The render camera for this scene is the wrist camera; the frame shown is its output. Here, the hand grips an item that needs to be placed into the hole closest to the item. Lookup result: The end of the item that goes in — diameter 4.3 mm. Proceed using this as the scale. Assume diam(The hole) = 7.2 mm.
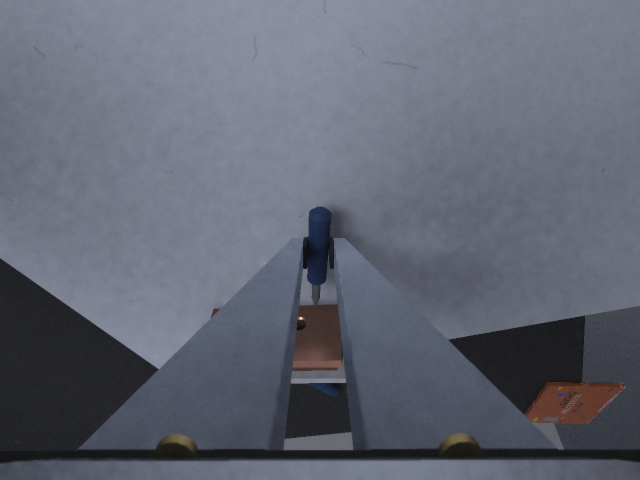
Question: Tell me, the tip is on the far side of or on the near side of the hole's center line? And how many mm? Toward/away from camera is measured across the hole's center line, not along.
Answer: Near side, 3.2 mm
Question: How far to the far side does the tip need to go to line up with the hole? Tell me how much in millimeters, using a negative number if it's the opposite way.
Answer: 3.2
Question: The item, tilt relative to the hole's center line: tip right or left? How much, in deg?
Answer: Left, 10 degrees
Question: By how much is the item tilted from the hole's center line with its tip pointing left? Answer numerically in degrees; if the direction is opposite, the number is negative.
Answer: 10
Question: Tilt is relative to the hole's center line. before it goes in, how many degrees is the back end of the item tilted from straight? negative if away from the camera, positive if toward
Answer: +3°
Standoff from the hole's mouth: 16.7 mm
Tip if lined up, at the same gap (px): (294, 305)
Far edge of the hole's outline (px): (298, 318)
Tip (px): (315, 304)
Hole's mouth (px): (299, 323)
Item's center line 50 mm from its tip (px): (318, 237)
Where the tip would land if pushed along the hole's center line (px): (319, 322)
